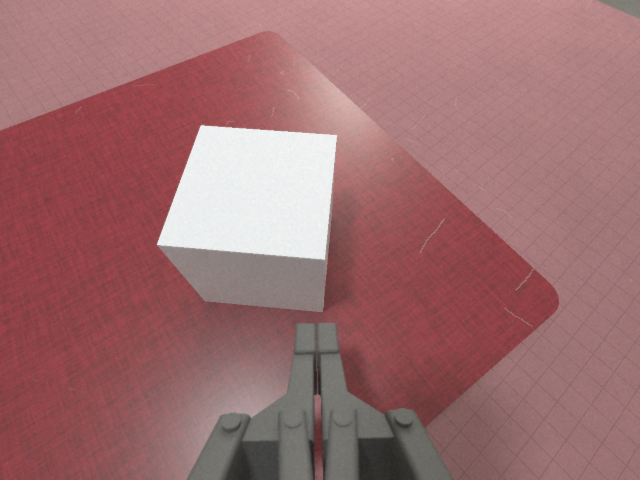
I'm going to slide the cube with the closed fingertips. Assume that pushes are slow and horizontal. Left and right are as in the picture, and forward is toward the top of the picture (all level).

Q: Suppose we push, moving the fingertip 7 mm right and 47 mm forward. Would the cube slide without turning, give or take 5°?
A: No

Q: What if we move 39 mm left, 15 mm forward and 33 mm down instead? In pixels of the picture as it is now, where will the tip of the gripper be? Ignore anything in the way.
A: (232, 327)

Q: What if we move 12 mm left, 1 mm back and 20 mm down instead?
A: (286, 357)

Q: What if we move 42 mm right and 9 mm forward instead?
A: (428, 319)
